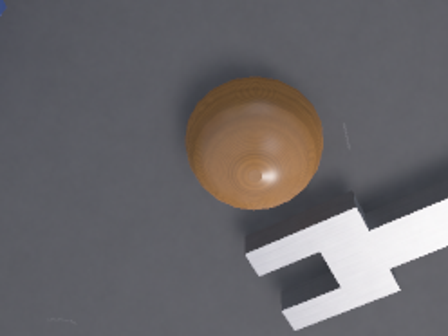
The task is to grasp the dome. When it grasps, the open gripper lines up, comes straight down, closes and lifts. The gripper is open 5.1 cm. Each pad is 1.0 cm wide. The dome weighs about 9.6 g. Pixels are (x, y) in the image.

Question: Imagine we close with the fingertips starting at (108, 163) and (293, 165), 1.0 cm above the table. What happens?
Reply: A finger hits the dome on the way in.
